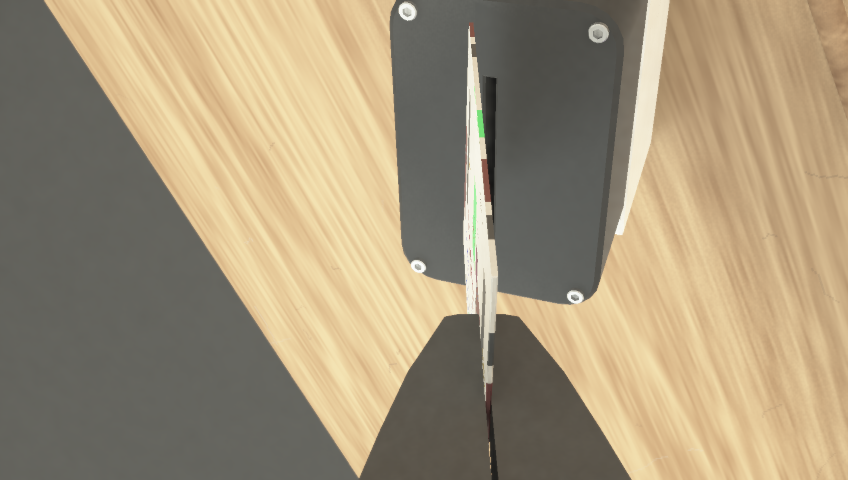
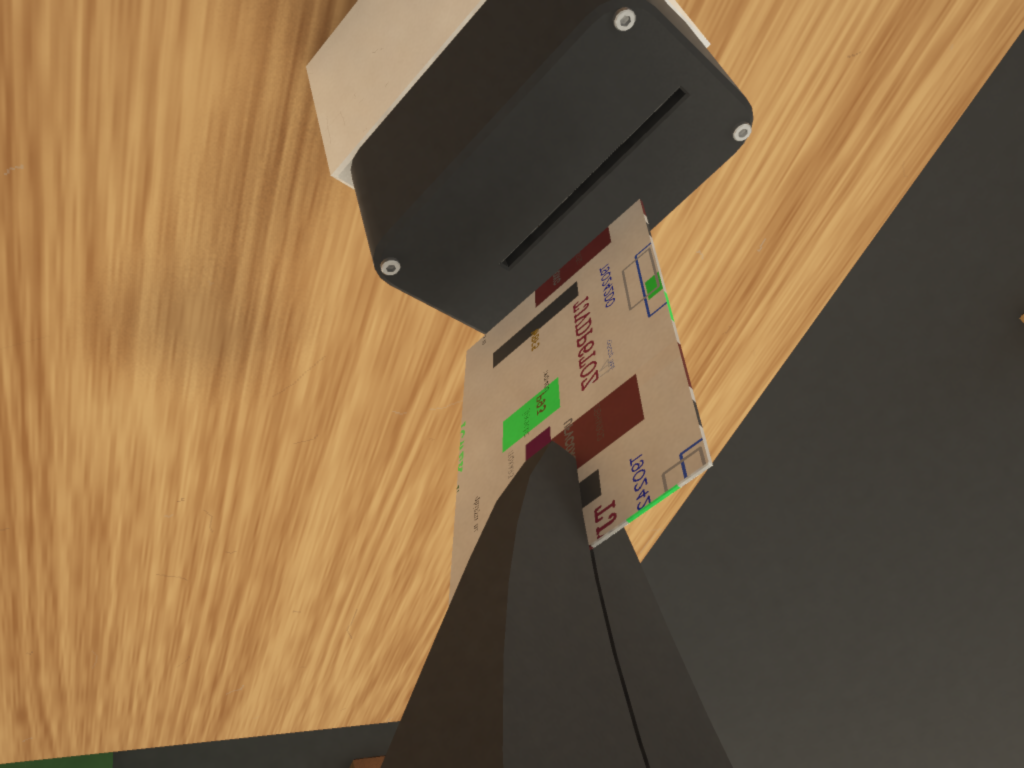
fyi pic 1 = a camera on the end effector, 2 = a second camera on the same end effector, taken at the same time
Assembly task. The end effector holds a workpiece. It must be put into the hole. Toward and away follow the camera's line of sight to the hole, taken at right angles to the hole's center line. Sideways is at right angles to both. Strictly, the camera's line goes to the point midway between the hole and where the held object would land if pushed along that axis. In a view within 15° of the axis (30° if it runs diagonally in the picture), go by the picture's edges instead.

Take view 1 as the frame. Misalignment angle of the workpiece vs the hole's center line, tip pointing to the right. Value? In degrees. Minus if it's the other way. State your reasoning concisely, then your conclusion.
Tip at [467, 137]
50 mm back along its center line: [477, 273]
If it were straight, that would be at [386, 270]
The difference has a component of 79.8 px to the right
At about 5.52 px/mm, that's 79.8 / 5.52 = 14.5 mm
Its back end leans asin(14.5 / 50) = 17° that way, so its tip points to the left
Final answer: -17

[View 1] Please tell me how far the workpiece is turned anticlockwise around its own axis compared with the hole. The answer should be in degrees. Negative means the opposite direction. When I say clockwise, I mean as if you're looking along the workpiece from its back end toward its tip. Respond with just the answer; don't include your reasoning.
-1

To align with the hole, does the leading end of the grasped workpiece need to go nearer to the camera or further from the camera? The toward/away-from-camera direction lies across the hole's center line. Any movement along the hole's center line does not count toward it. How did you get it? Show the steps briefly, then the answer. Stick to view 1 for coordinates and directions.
View 1: tip at [467, 137], hole at [488, 181]
View 2: tip at [549, 279], hole at [589, 184]
Let g be the gap along the axis, d the offset away from view 1's camera, and s the offset to the right in view 1
s ≈ -9.4 mm
In view 1 it looks -6.5 mm out along the axis: 0.59 g + 0.81 d + 0.03 s = -6.5
In view 2 it looks -17.7 mm across the axis (right is positive): 1.0 d + 0.09 s = -17.7
Solving: g = 12.6 mm, d = -16.9 mm
Final answer: further

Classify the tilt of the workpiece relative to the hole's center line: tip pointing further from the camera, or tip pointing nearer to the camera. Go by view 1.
further

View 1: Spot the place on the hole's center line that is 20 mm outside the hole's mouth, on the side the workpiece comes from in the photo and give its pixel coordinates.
[464, 227]

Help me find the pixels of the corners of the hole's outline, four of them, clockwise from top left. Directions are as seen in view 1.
[485, 77], [495, 79], [492, 271], [483, 269]

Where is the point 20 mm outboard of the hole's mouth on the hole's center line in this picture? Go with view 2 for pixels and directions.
[619, 239]

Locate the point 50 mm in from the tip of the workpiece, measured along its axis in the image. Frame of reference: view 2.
[558, 416]

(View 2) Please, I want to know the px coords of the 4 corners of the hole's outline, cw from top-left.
[501, 264], [680, 89], [687, 95], [509, 268]

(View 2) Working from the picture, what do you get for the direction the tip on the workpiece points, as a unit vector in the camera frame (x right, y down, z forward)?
[0.00, -0.58, 0.81]

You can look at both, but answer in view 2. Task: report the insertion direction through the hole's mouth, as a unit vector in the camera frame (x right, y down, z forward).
[-0.26, -0.72, 0.65]

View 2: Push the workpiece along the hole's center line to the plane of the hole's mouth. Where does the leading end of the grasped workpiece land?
[534, 244]

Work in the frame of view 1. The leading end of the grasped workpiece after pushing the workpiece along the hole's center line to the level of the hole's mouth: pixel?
[483, 110]
